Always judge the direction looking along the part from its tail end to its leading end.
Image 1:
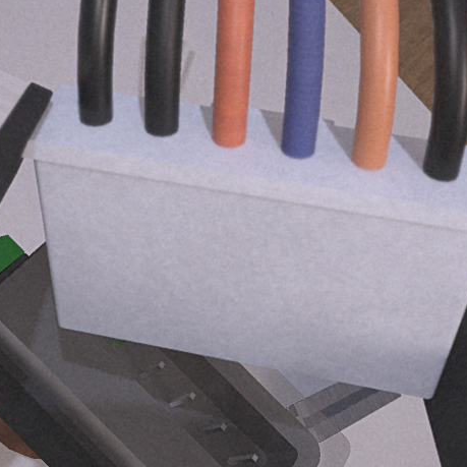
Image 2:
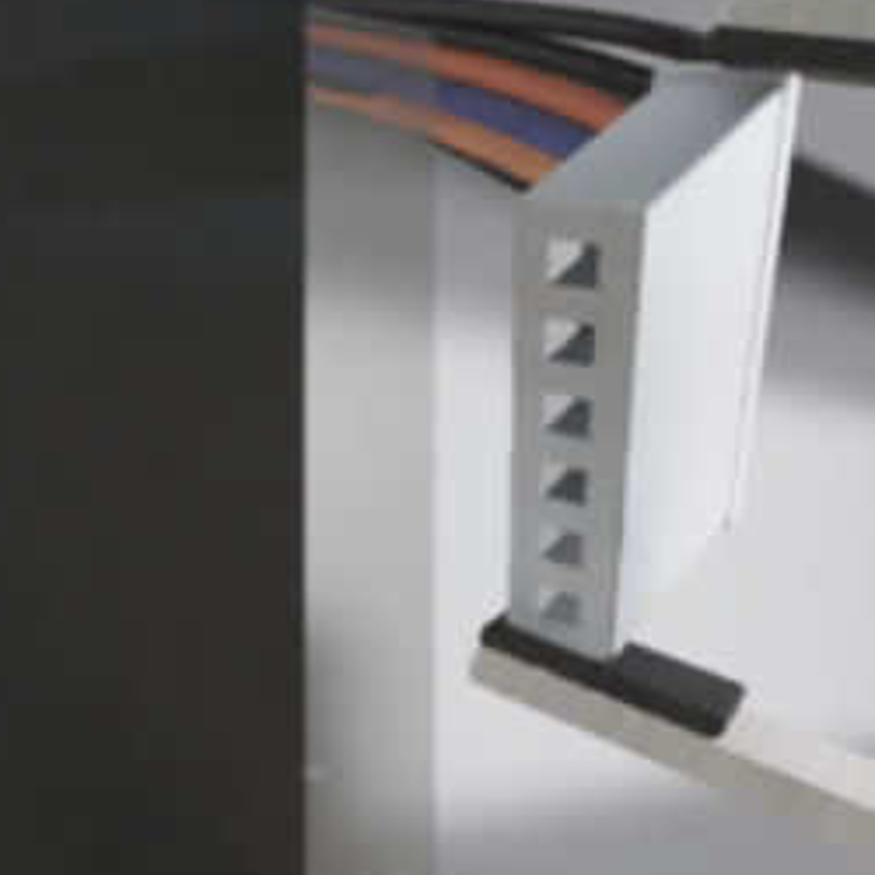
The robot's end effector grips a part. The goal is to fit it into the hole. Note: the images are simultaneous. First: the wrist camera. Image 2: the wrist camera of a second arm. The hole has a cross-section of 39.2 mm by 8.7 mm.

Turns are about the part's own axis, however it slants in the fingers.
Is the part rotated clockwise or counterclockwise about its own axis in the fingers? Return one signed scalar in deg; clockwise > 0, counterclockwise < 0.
8
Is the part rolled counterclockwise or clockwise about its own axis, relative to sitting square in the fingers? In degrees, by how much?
clockwise, 8°
